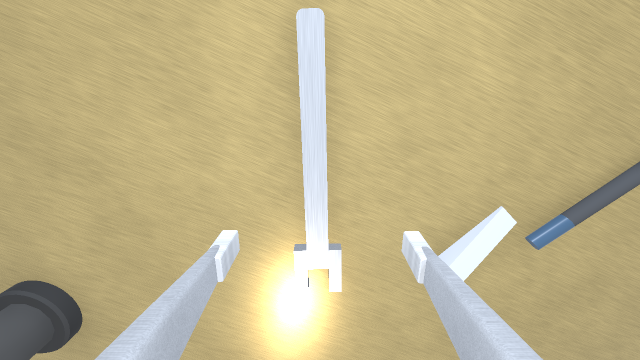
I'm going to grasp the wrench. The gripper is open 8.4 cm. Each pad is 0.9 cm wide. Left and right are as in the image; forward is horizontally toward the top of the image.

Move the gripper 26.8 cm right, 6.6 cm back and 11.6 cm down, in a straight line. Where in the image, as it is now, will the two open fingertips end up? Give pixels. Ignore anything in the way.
(547, 240) and (631, 240)

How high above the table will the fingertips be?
2.2 cm

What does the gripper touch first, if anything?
Nothing
